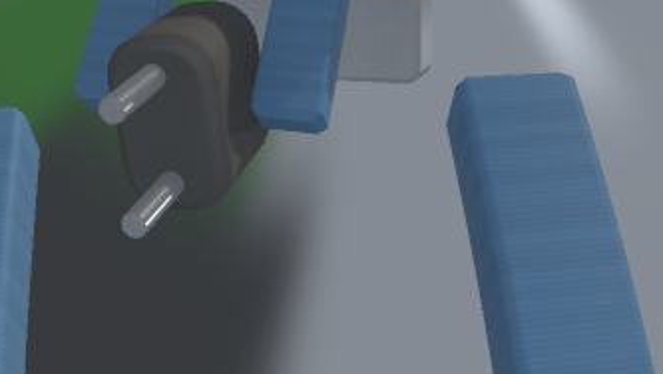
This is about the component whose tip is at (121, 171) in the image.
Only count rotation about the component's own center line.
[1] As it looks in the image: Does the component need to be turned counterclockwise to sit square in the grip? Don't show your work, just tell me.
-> no
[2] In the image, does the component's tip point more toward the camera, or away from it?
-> toward
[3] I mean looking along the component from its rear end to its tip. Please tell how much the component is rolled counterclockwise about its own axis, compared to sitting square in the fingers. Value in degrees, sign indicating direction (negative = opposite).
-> -7.7
